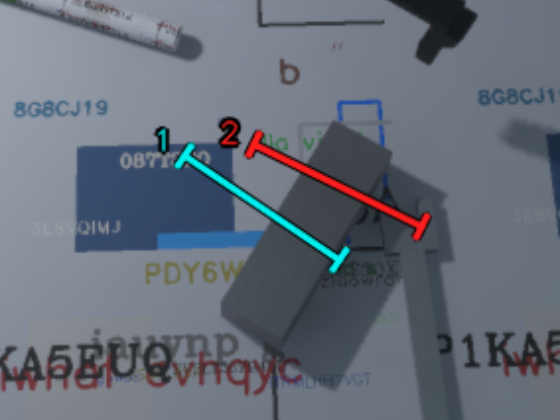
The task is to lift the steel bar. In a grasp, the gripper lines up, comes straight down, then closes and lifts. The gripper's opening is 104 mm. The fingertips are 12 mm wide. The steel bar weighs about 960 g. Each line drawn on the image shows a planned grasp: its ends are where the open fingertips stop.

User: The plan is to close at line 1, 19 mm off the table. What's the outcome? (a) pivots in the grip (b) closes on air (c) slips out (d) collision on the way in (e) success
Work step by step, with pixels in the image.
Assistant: Open fingertips: (184, 155) and (339, 260)
Way in: clear.
The fingers overlap it by 8 mm from their tips.
Width at the pads: 37 mm
Once gripped, the pads press on it head-on.
Weight: about 960 g
Center of mass: (307, 233), 4 mm horizontally from the middle of where it's gripped
The pads can hold that.
Answer: e
